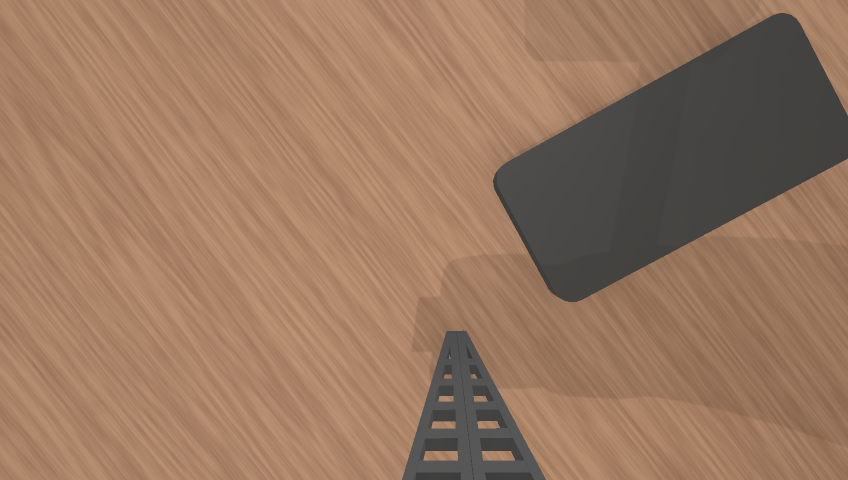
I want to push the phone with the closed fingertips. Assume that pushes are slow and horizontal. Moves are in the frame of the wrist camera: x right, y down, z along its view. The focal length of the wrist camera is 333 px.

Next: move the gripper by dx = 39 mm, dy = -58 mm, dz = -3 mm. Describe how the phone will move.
It slides, and turns clockwise by about 5° (seen from above).

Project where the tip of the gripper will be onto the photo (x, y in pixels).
(548, 201)

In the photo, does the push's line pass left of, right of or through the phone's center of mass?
Left of it

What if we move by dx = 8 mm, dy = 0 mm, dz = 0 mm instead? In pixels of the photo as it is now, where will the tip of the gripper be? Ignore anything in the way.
(475, 335)

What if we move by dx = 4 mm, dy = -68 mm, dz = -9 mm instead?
(469, 174)
